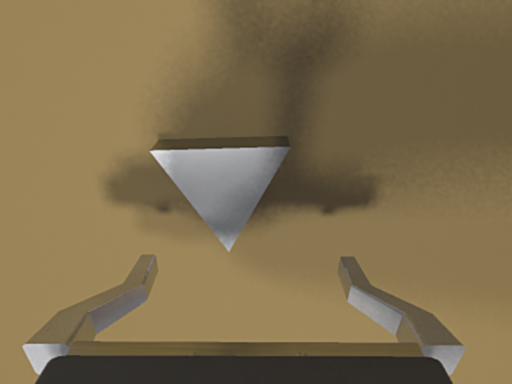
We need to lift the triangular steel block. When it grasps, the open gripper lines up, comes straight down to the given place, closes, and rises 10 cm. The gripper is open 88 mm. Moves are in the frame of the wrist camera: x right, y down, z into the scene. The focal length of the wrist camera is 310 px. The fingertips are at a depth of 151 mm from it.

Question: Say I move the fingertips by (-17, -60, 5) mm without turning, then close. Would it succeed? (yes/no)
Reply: yes

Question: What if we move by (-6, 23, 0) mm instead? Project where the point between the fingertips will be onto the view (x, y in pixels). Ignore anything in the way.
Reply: (235, 312)

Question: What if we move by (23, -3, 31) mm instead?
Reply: (289, 246)

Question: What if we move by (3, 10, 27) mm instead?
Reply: (255, 271)

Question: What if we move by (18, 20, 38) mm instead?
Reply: (280, 282)
